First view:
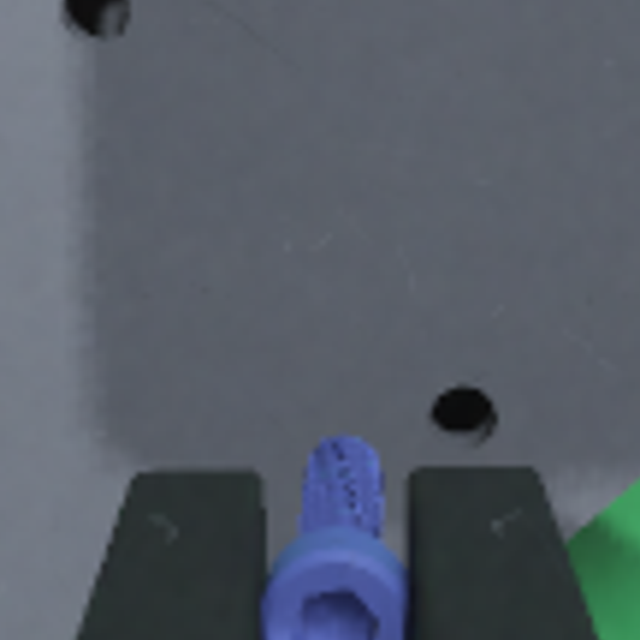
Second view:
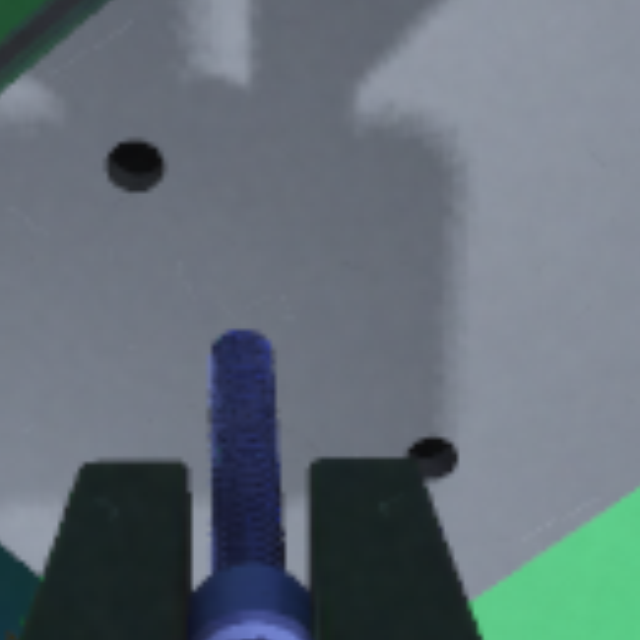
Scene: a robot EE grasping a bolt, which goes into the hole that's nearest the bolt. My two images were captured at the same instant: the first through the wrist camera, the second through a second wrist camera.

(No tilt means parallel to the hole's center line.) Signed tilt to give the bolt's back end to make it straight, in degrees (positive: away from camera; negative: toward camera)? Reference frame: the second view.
-6.7°
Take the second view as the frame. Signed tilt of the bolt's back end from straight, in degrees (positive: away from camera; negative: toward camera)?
+6.7°
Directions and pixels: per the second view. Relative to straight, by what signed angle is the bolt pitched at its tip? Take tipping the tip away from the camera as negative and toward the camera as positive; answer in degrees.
+6.7°
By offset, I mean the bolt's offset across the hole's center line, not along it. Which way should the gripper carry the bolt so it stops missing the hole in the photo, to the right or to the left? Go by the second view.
It should carry it to the left.
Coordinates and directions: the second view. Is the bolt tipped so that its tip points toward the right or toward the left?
Its tip points toward the left.
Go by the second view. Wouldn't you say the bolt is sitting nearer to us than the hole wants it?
No
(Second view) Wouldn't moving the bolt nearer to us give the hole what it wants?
Yes
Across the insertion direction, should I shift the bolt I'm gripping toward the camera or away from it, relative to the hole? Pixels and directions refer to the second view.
I should shift it toward the camera.
